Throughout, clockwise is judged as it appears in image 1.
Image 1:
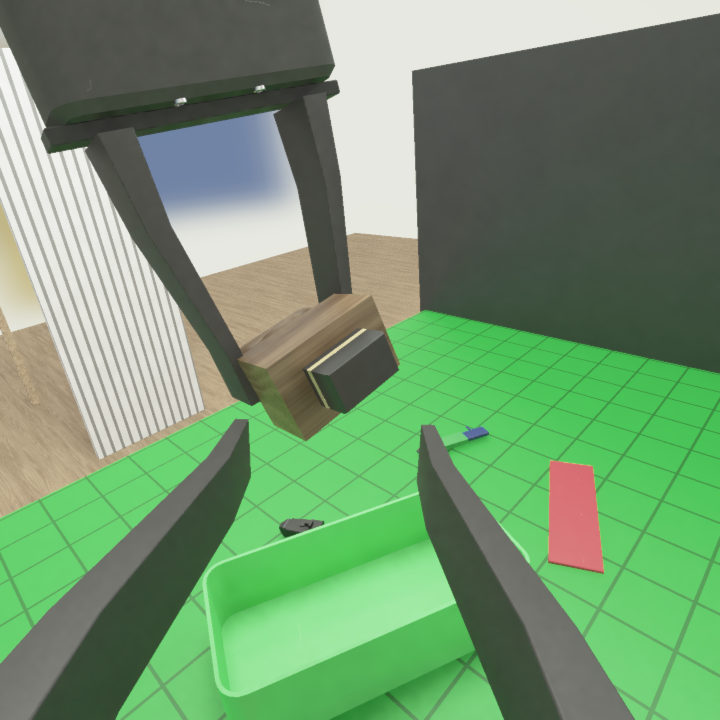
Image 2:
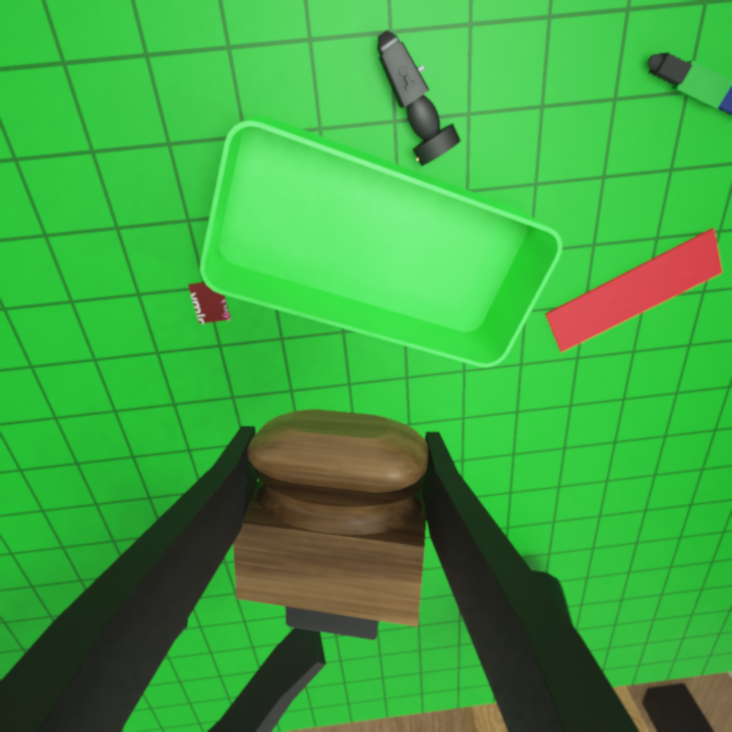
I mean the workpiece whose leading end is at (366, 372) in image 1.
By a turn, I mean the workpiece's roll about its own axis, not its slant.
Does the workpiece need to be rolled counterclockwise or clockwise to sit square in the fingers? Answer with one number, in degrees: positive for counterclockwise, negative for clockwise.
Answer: -9
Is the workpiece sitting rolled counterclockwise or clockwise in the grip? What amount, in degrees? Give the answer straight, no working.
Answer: Counterclockwise, 9 degrees
